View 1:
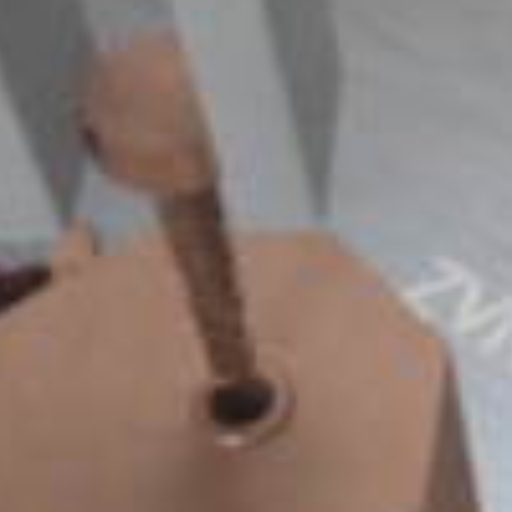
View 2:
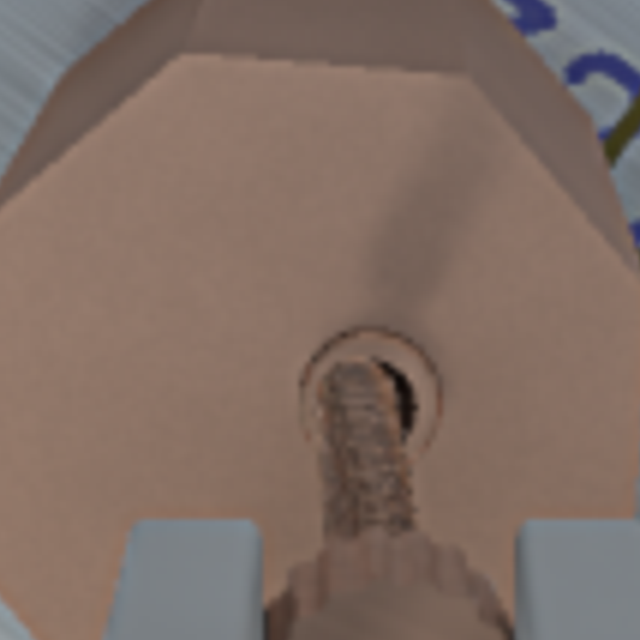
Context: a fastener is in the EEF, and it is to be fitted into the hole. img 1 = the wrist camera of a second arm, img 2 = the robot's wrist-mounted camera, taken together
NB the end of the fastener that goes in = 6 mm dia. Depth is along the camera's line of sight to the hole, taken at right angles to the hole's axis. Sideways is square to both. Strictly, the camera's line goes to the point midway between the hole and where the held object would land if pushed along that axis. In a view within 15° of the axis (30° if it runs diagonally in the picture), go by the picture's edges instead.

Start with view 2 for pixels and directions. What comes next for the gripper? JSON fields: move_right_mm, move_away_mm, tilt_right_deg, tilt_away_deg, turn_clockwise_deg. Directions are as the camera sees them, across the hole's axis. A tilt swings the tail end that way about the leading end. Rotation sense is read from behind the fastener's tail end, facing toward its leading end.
{"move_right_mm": 1.1, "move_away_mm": 2.1, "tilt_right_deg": -4, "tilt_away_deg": -1, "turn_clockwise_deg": 0}
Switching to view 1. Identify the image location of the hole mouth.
(241, 399)
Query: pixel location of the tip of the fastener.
(227, 361)
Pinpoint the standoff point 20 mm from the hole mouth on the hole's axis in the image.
(199, 273)
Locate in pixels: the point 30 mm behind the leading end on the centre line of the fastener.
(179, 161)
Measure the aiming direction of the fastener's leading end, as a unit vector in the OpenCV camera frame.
[-0.03, 0.63, 0.78]
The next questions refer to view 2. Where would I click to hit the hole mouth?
(369, 407)
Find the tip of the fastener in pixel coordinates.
(354, 398)
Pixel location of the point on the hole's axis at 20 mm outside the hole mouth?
(367, 537)
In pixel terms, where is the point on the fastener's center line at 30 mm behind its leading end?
(380, 623)
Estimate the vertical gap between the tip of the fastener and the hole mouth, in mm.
4 mm
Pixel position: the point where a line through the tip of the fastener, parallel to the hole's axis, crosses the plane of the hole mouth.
(355, 378)
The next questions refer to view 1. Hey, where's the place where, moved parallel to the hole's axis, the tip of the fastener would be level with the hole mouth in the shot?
(234, 383)
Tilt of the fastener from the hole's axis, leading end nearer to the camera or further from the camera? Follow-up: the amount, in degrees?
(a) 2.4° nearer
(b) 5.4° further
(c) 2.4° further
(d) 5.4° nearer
c
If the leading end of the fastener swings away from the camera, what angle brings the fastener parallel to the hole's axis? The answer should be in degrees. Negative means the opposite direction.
-2.4
